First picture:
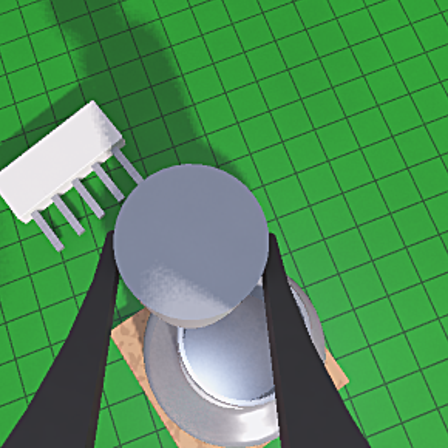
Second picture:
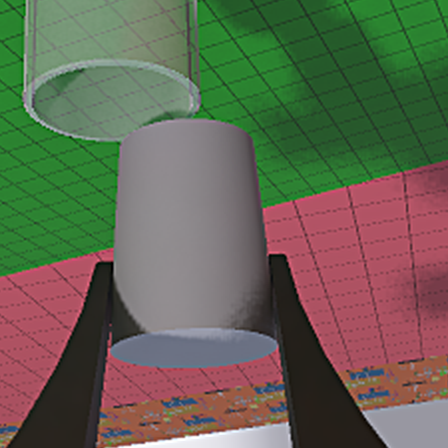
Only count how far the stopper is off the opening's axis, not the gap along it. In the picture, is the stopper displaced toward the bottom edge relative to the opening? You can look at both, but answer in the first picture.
No

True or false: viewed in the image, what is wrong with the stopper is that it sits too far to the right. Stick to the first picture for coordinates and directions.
False

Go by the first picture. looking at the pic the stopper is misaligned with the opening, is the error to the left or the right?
to the left

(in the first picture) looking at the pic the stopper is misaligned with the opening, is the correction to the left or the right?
to the right
